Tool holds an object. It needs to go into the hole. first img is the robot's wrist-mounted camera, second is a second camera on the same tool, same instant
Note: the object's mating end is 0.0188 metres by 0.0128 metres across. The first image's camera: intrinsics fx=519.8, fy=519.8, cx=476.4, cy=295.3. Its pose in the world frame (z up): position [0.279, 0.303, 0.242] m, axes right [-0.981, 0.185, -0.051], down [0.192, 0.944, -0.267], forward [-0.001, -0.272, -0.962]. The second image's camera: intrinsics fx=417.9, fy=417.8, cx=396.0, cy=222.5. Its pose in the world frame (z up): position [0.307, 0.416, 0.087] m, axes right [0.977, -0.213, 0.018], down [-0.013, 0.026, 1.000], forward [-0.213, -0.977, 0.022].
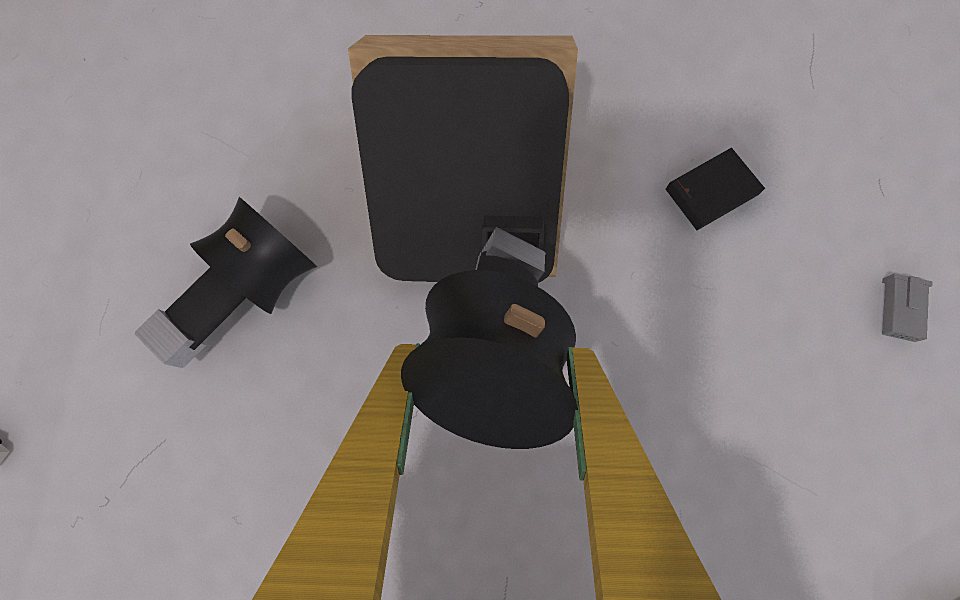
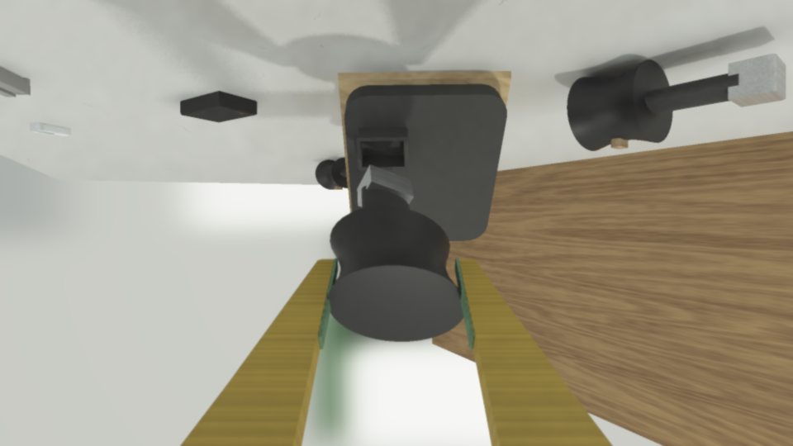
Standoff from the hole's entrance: 13.5 mm

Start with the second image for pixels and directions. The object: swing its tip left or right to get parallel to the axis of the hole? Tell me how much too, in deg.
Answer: 4° right

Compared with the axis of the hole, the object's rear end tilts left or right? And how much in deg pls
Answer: 4° right

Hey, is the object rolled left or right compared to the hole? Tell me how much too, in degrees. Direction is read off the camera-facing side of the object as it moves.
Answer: 27° right

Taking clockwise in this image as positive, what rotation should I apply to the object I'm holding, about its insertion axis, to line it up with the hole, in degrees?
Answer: -27°

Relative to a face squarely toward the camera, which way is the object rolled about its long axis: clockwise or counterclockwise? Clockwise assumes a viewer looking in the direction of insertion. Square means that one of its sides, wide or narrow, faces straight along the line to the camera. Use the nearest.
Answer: Clockwise
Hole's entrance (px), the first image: (512, 247)
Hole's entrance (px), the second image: (382, 154)
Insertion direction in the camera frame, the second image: [-0.03, -0.64, 0.77]
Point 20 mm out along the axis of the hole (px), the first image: (511, 278)
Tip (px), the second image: (383, 183)
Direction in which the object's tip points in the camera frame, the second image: [-0.09, -0.64, 0.77]
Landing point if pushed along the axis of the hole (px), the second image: (383, 166)
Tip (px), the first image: (511, 252)
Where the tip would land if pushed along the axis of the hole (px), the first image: (512, 233)
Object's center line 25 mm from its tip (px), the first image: (505, 295)

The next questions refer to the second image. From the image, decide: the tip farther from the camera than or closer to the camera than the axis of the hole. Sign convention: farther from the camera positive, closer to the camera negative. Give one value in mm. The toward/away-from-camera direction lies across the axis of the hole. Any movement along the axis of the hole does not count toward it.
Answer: 6.2

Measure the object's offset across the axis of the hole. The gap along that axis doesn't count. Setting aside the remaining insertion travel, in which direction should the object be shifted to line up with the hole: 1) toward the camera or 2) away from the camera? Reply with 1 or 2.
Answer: 1
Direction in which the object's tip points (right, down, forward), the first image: [0.14, -0.58, 0.80]
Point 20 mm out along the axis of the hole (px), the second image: (383, 179)
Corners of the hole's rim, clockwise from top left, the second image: (360, 141), (404, 140), (404, 166), (361, 167)

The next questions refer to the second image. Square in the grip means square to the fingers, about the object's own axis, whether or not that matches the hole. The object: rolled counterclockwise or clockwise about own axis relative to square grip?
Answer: Clockwise
